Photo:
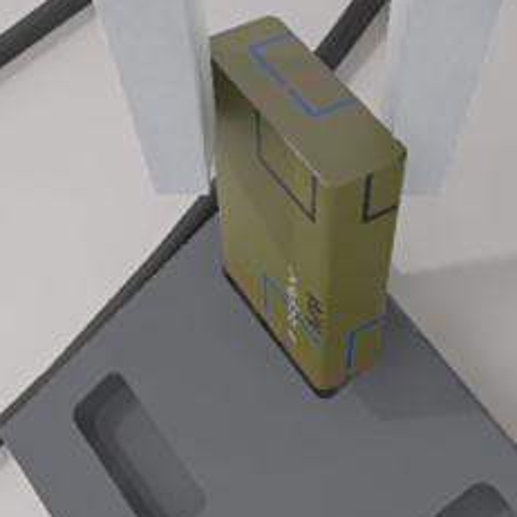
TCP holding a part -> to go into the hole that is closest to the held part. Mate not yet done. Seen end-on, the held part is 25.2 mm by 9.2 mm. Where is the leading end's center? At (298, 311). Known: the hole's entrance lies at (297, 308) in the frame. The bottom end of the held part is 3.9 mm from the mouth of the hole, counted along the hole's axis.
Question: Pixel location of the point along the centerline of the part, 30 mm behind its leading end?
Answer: (299, 99)
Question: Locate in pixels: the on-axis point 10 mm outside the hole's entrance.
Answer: (269, 283)
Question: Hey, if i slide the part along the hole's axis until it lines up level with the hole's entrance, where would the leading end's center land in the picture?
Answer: (308, 320)
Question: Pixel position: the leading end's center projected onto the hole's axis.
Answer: (286, 298)
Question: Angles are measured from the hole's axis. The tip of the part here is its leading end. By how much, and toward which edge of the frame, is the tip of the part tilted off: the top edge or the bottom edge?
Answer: 23° toward the bottom edge
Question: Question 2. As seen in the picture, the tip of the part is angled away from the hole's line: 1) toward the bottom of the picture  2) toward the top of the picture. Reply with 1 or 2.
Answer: 1
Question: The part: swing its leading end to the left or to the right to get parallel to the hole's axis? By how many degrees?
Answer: right, 19 deg
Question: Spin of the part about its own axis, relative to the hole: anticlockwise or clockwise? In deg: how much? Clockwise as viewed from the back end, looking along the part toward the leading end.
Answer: clockwise, 1 deg
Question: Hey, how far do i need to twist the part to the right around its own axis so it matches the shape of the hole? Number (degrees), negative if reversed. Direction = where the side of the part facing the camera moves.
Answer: 1
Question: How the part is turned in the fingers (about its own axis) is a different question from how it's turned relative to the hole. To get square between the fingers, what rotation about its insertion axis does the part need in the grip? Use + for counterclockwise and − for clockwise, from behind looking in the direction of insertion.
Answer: -32°
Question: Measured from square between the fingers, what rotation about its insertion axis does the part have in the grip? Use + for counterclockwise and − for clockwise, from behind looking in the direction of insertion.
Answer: 32°
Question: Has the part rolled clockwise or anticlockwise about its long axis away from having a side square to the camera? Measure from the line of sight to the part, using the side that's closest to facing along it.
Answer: anticlockwise
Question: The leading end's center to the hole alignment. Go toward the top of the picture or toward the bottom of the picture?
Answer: up
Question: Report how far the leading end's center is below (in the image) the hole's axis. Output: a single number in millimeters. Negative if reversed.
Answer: 1.9
